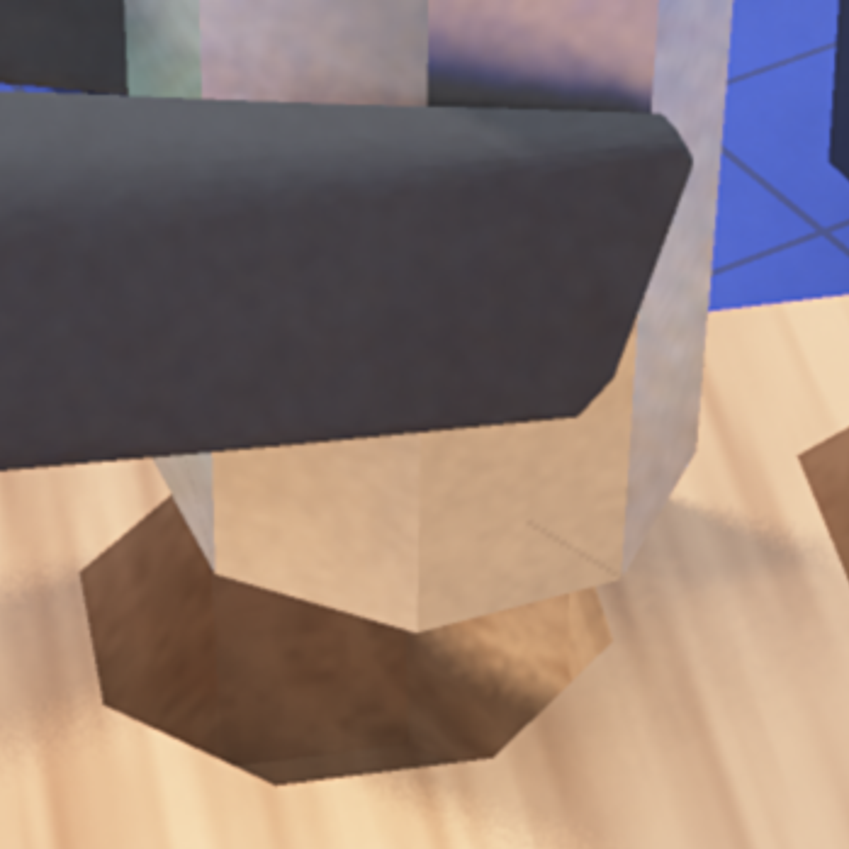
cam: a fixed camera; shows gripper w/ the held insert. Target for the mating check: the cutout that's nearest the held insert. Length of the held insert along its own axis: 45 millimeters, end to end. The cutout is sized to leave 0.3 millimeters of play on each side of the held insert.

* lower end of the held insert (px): (419, 447)
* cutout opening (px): (342, 605)
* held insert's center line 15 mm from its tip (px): (423, 206)
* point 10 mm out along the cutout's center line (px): (336, 453)
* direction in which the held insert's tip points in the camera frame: [0.02, 0.73, 0.69]
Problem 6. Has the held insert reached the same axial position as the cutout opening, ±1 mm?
no
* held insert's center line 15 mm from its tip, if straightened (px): (415, 199)
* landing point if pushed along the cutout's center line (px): (422, 595)
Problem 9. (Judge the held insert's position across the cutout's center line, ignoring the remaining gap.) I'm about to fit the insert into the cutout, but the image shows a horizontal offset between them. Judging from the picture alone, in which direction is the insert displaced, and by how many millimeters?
Right, 4.2 mm.
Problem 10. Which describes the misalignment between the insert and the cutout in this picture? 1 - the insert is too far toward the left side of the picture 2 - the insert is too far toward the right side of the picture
2
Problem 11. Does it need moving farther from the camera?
No.
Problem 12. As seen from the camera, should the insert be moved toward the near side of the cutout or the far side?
near
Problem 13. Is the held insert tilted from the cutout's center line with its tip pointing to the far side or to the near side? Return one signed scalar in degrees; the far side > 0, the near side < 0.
2.1
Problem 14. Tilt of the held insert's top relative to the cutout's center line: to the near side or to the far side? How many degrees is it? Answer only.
2.1° to the near side
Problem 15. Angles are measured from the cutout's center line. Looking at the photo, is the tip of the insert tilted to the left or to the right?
To the left.
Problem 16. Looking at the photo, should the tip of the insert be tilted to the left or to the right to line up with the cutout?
To the right.
